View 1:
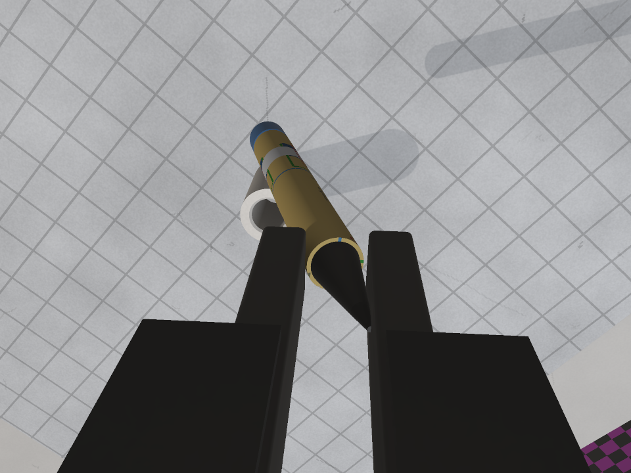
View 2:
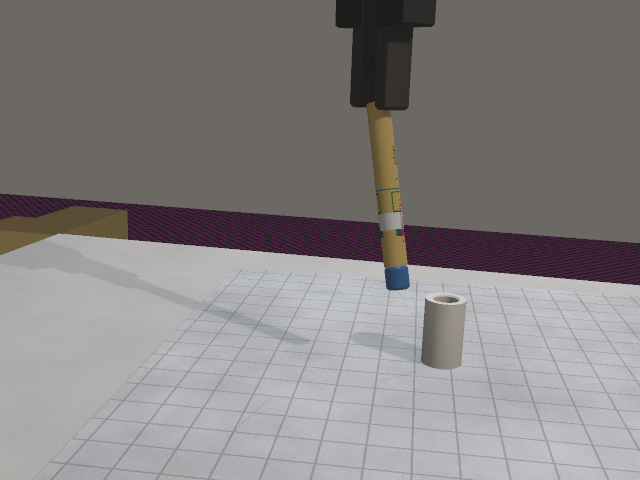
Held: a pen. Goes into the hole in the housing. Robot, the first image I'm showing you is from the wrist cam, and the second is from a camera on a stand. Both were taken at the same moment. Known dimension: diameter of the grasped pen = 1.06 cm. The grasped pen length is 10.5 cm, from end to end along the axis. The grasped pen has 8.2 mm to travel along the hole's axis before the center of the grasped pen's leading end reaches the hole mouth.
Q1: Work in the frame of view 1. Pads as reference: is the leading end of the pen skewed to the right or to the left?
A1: left
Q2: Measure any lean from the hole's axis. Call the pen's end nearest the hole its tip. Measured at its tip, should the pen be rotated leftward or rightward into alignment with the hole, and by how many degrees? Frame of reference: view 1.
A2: Rightward, 14°
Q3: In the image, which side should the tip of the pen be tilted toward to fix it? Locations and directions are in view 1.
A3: Right
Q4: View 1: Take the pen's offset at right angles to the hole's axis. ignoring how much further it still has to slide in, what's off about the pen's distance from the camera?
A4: it's too close
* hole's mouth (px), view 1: [269, 216]
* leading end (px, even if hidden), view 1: [267, 138]
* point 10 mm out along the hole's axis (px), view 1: [265, 228]
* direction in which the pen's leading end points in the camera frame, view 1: [-0.21, -0.41, 0.89]
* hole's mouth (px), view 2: [445, 298]
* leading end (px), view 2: [398, 289]
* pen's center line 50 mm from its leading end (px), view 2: [386, 177]
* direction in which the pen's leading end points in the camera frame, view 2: [0.11, 0.99, 0.01]
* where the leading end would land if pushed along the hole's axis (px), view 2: [397, 306]
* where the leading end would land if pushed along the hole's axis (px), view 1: [270, 130]
